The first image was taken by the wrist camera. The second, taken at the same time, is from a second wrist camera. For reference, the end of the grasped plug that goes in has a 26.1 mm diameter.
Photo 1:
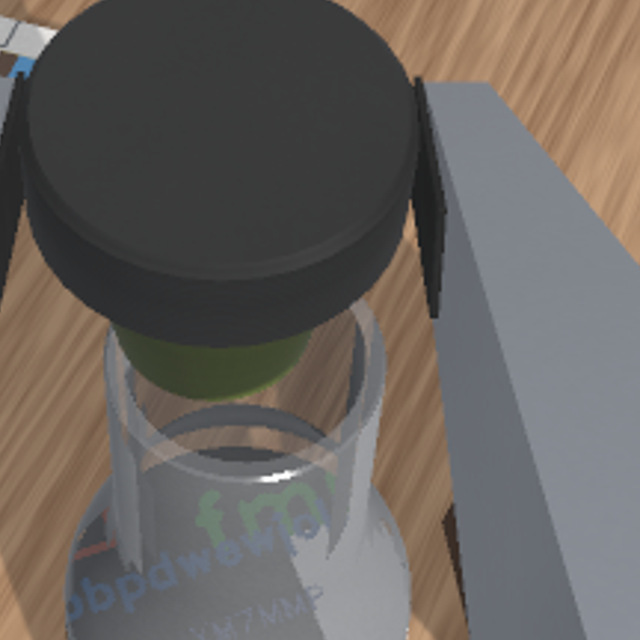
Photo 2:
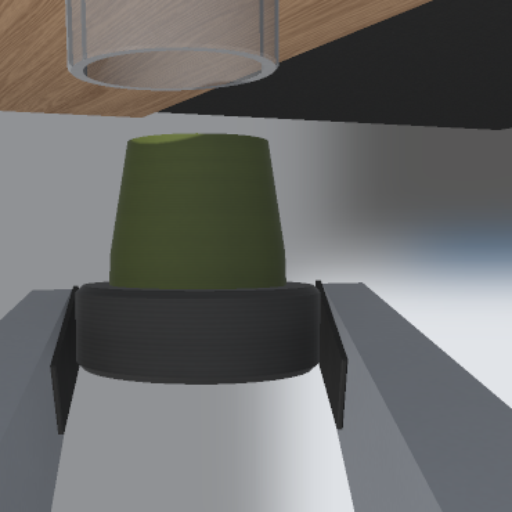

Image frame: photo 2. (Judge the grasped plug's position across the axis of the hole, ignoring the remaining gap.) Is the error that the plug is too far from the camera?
No

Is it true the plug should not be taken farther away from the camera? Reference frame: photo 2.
No

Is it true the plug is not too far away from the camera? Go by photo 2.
Yes

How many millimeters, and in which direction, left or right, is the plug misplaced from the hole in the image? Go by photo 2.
3 mm, right
